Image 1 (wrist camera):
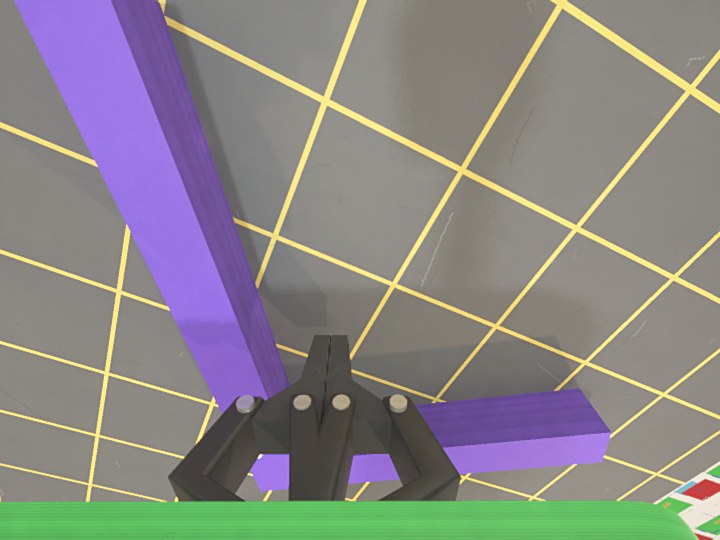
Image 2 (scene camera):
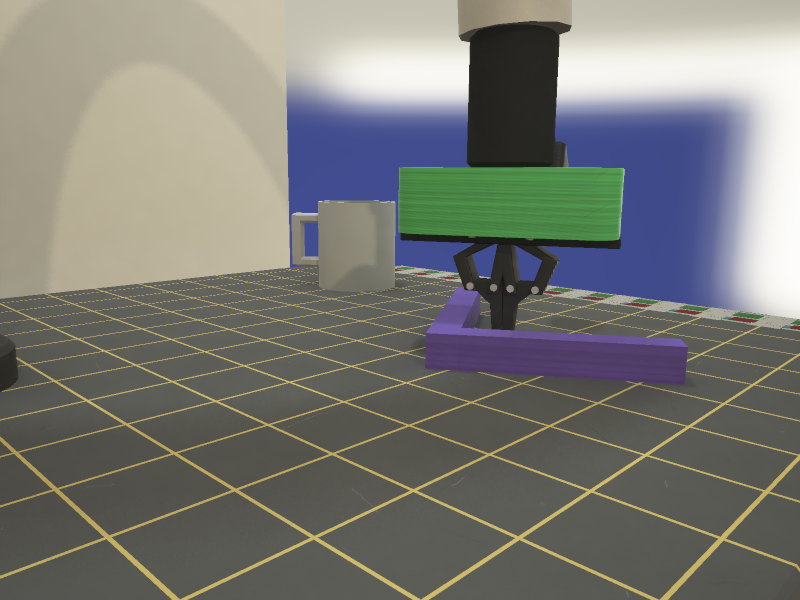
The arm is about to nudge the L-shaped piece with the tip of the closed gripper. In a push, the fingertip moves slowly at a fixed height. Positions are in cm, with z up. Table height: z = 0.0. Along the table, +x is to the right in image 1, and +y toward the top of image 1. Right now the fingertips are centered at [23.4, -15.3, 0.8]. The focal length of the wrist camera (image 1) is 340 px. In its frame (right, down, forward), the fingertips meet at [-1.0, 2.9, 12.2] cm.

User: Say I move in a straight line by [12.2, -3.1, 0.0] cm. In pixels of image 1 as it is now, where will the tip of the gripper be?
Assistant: [639, 409]

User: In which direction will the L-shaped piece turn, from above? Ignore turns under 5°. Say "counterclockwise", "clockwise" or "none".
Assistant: none
